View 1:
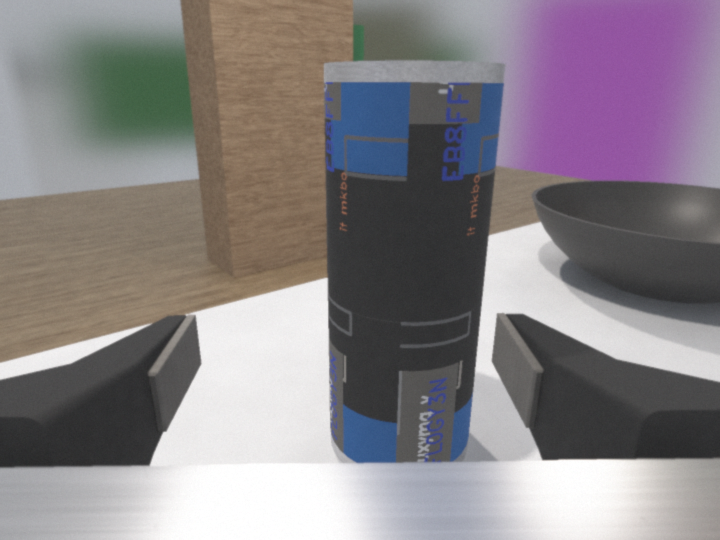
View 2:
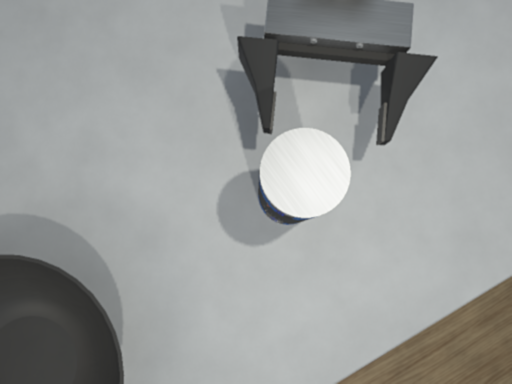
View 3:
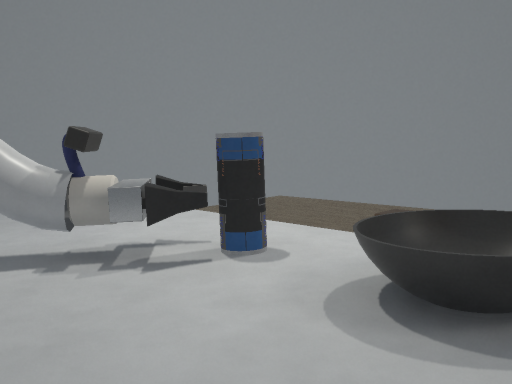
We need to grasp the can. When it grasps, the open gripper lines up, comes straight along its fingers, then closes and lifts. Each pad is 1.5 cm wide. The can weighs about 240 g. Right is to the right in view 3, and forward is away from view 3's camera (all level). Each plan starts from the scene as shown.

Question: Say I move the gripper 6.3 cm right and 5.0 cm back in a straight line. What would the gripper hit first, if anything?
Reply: The can

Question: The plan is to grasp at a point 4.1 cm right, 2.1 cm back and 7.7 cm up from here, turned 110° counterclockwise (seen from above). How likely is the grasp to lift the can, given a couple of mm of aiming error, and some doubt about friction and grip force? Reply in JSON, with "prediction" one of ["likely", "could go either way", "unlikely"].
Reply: {"prediction": "could go either way"}

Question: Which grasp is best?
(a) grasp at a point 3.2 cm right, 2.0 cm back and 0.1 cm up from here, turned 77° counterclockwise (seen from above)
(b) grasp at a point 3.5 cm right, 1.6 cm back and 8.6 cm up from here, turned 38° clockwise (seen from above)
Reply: (a)

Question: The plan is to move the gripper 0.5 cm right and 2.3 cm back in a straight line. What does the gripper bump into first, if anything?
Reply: Nothing

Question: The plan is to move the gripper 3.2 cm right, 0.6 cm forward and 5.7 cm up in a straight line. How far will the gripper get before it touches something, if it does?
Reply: About 4.2 cm

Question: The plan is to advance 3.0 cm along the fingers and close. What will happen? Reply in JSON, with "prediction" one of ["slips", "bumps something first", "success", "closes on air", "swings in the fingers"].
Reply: {"prediction": "bumps something first"}
